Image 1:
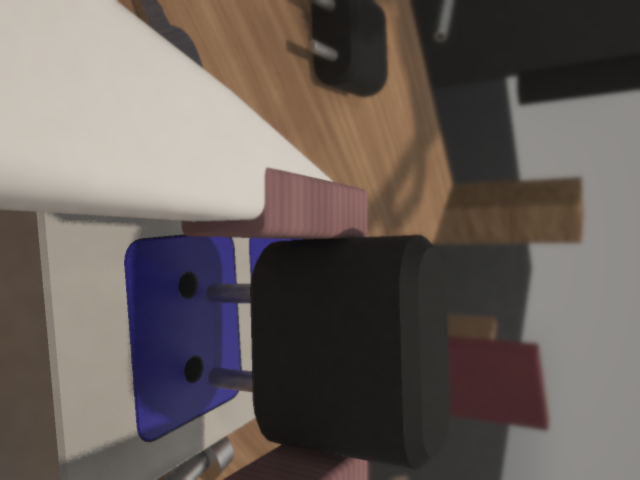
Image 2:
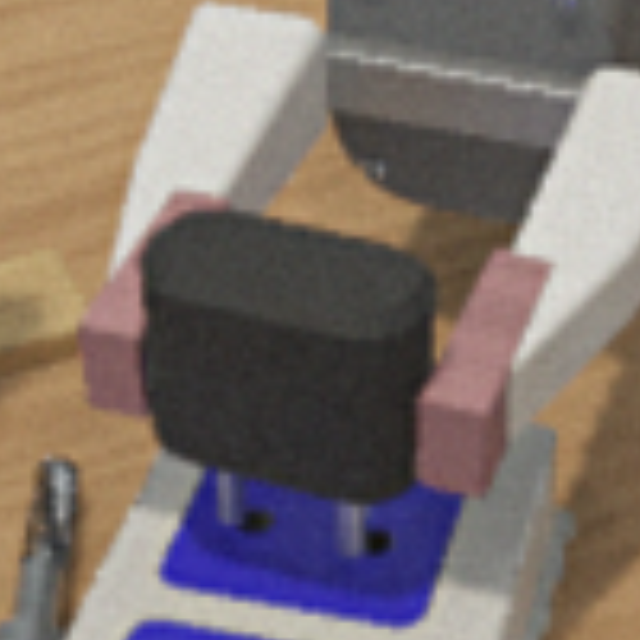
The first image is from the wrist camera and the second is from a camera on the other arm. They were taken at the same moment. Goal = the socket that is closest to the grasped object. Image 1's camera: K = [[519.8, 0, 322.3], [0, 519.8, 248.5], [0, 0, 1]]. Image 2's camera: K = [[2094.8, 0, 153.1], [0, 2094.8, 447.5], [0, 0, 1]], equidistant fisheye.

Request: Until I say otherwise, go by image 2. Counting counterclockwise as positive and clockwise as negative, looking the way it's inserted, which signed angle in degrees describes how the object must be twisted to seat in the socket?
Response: 5.3°
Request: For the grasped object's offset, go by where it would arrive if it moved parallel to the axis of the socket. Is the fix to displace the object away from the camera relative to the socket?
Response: Yes
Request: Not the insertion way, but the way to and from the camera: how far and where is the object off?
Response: 2.8 mm too close to the camera
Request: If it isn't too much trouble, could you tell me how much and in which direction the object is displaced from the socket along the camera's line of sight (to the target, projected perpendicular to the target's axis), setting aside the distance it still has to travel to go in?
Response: 2.8 mm toward the camera
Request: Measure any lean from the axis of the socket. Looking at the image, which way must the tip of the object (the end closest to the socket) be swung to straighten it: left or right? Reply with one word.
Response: right
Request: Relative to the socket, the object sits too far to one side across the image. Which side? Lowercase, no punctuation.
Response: left
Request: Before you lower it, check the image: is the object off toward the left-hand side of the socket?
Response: Yes
